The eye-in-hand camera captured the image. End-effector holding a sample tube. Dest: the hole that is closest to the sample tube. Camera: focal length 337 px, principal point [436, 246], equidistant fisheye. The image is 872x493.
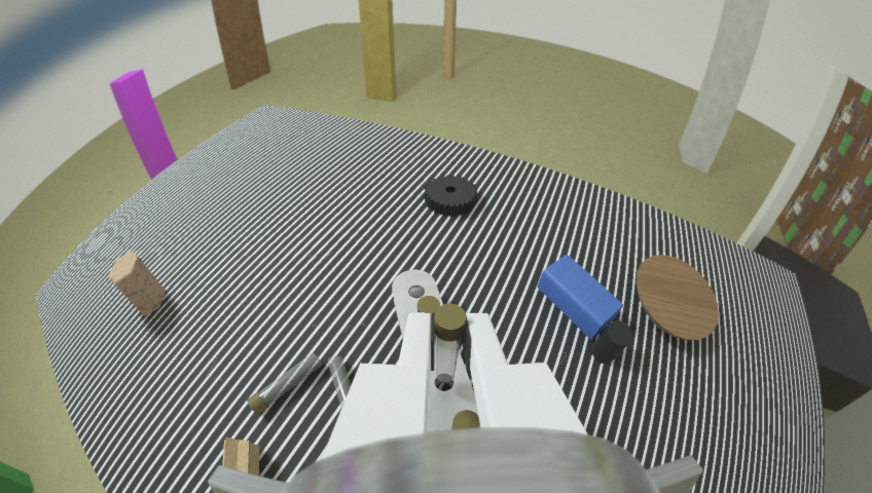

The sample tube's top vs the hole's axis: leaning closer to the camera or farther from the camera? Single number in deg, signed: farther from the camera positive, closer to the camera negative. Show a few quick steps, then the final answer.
If it were straight, the sample tube would be seen about 22° from end-on
It's seen about 24° from end-on
Its top leans 24 - 22 = 2° farther from the camera, so its leading end points closer to the camera
Answer: 2
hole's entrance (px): [444, 382]
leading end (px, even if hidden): [445, 374]
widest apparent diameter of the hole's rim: 20 px
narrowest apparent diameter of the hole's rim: 18 px
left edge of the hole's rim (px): [434, 381]
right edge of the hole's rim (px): [453, 382]
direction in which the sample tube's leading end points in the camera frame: [-0.01, 0.71, 0.70]
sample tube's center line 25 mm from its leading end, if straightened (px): [446, 355]
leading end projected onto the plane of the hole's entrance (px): [444, 381]
